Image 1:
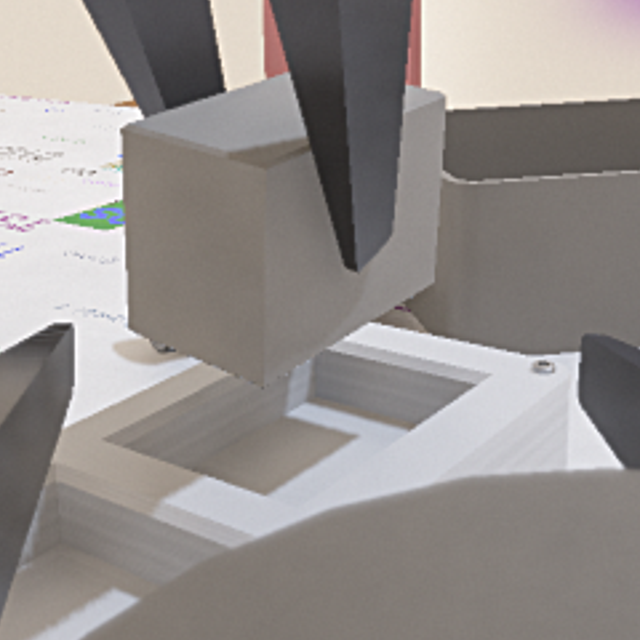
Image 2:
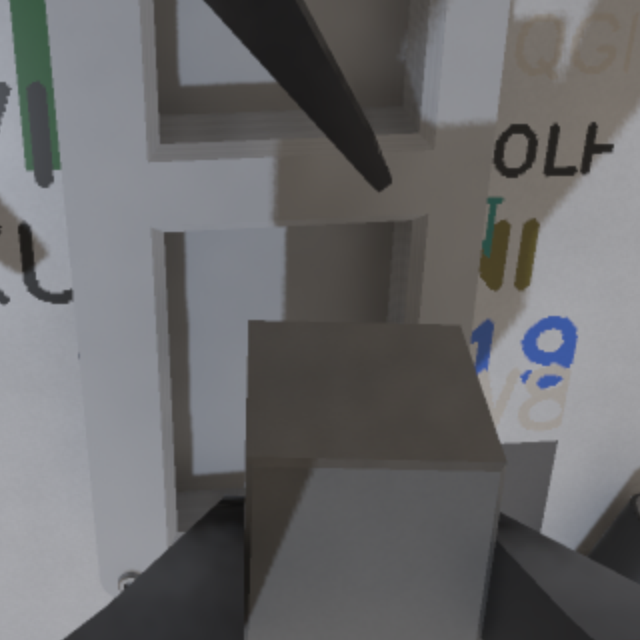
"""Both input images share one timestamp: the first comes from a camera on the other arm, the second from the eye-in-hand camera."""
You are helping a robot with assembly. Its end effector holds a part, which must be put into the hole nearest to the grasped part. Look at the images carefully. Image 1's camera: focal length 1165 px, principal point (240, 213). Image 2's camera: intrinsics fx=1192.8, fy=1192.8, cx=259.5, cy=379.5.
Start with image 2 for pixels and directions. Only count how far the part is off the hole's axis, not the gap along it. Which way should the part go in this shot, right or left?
It should go left.
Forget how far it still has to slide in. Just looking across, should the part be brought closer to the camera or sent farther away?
closer
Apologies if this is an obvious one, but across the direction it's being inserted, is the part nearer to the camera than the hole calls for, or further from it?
further
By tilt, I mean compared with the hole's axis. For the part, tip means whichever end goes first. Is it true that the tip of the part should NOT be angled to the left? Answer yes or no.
no
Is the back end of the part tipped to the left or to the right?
left
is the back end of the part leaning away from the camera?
no
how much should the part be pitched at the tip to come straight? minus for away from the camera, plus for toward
+6°
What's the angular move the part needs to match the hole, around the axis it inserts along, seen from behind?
2 degrees counterclockwise
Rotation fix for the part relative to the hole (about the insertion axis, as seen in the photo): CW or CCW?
CCW
